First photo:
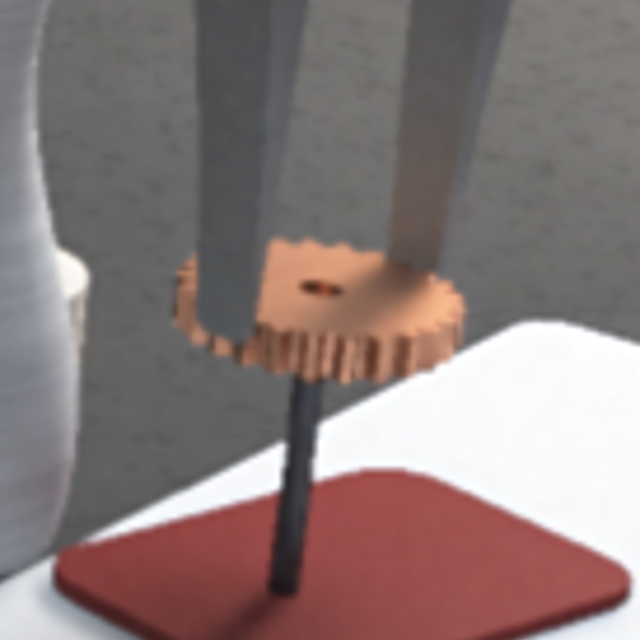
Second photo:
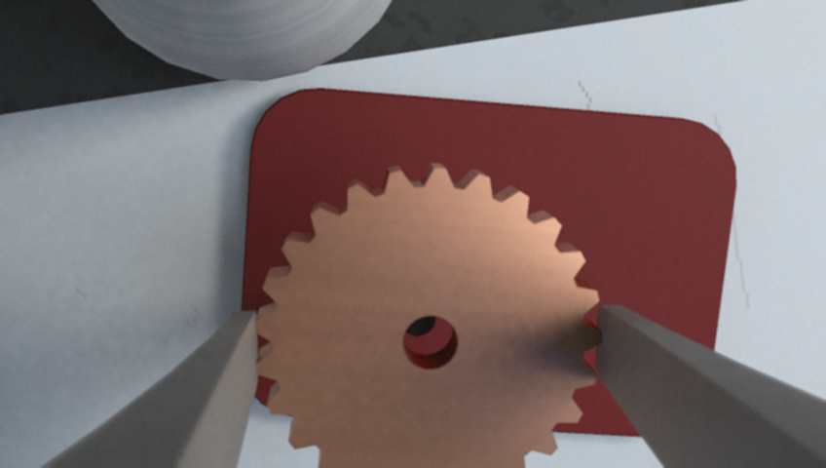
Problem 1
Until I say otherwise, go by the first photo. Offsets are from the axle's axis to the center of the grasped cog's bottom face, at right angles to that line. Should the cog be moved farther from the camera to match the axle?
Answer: No
